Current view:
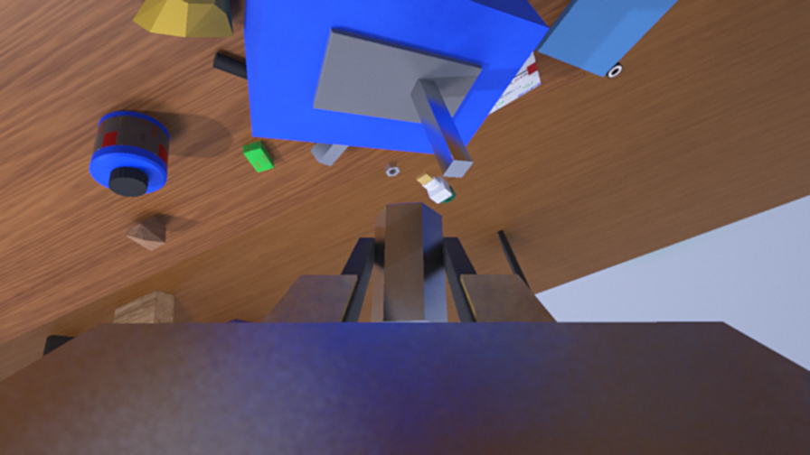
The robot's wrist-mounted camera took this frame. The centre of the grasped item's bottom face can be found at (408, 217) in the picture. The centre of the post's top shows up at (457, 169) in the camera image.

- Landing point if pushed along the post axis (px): (393, 171)
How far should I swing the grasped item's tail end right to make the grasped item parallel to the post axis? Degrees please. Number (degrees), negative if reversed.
16
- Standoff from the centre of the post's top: 27.8 mm
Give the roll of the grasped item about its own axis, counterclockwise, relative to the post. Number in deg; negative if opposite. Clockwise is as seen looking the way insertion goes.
2
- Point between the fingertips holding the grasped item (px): (408, 248)
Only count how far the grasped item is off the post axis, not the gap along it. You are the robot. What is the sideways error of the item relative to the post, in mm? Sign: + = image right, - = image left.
-31.4 mm
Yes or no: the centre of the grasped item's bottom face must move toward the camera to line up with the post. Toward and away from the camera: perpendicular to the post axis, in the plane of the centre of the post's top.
No
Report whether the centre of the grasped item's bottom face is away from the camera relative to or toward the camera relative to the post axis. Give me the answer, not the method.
Toward
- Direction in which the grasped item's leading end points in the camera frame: [0.00, -0.90, 0.44]
